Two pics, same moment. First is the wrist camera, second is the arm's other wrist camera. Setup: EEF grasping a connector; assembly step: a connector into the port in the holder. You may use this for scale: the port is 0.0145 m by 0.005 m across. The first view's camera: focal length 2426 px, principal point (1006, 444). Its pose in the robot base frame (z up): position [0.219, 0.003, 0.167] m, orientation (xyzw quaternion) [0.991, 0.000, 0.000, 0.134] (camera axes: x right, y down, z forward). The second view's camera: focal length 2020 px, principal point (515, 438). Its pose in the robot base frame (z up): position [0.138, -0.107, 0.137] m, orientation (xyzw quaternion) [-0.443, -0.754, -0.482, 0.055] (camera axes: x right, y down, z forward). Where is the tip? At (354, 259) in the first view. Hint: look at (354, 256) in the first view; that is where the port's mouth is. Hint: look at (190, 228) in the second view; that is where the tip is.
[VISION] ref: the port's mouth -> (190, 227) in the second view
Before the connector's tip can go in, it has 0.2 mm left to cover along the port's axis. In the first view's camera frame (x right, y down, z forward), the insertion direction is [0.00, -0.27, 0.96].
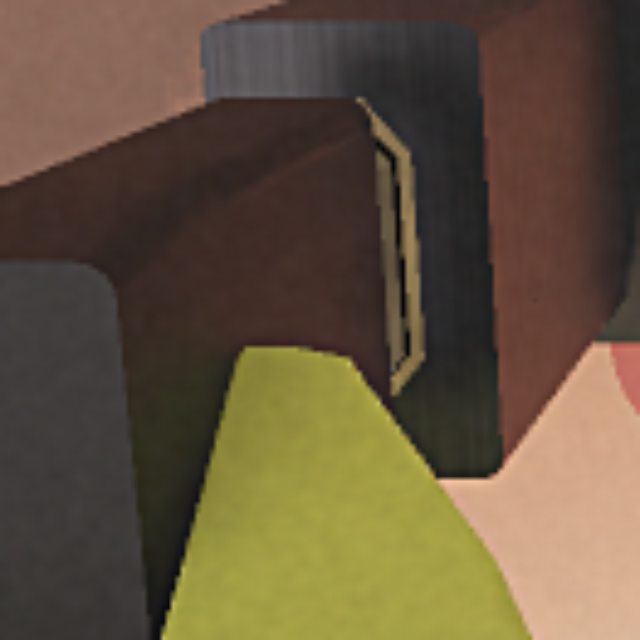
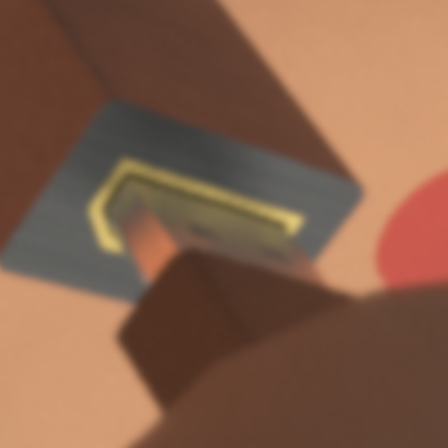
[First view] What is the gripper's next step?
It's lined up and straight, so push it straight in.
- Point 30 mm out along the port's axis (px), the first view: (152, 406)
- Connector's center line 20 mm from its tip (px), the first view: (231, 350)
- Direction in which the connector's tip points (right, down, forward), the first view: [0.00, -0.27, 0.96]
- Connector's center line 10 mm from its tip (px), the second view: (258, 328)
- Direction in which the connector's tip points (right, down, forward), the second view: [-0.51, -0.68, 0.53]
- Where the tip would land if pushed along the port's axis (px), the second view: (189, 226)
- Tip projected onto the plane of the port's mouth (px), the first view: (355, 259)
